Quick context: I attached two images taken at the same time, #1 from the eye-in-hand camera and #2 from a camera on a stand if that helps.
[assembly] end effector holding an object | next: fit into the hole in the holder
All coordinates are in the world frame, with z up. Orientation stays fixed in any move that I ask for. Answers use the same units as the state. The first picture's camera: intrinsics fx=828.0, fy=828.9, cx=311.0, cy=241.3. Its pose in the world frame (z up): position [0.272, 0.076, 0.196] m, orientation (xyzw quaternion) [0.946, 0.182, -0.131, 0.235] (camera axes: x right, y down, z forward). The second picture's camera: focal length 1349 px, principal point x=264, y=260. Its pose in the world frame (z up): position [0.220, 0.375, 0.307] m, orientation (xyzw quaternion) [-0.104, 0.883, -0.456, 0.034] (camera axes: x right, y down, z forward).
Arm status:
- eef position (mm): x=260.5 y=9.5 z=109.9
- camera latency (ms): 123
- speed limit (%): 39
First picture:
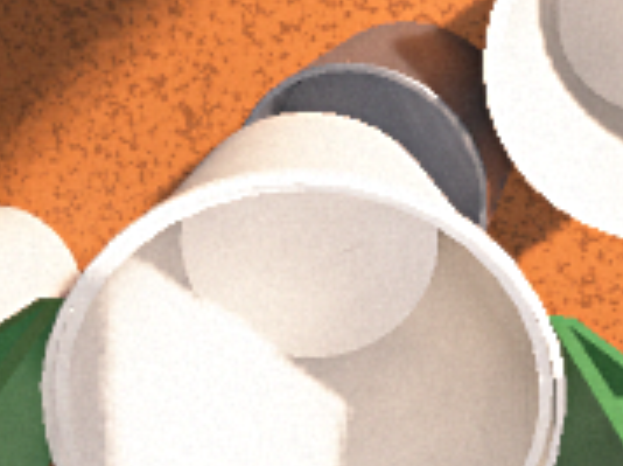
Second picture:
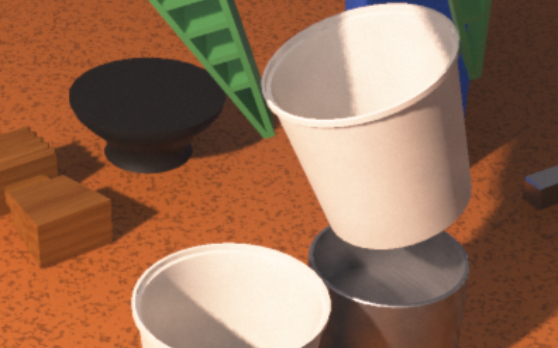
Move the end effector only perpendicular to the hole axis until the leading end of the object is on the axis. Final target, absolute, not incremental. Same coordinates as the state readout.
x=261.7 y=10.4 z=109.9
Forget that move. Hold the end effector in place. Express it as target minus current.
x=0.0 y=0.0 z=0.0
